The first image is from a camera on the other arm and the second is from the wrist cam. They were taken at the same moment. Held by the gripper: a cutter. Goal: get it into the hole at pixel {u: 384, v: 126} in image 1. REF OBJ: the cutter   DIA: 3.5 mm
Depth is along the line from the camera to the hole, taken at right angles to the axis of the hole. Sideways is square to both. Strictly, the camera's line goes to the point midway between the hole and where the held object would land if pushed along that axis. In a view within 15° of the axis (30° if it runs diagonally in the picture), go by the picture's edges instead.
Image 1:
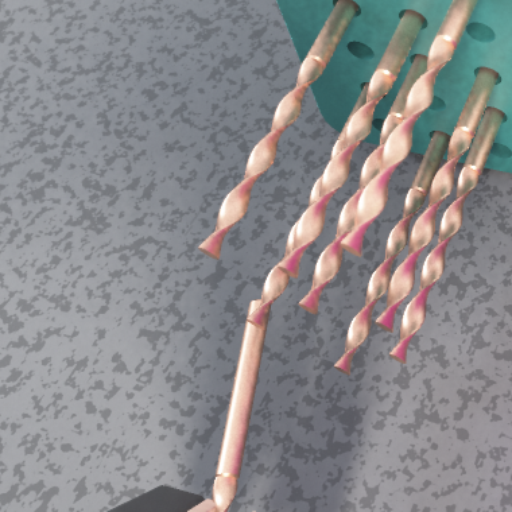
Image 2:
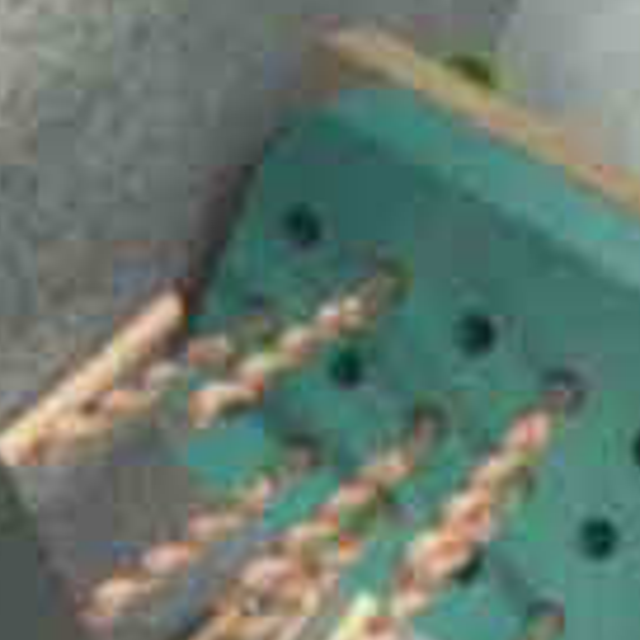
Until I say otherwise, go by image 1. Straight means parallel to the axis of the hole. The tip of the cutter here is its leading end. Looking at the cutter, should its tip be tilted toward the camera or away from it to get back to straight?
toward
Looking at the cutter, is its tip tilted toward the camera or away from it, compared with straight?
away
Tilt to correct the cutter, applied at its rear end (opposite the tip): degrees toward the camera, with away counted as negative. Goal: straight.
-8°
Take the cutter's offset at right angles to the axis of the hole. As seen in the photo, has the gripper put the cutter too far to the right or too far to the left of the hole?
It has put it too far to the left.
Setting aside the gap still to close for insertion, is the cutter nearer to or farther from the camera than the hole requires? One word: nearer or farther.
nearer
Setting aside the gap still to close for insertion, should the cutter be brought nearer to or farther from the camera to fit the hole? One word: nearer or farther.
farther
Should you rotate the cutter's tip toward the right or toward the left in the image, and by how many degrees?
Toward the right, 15°
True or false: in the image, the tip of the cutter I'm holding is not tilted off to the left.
False
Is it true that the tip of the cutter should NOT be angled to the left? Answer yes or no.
yes
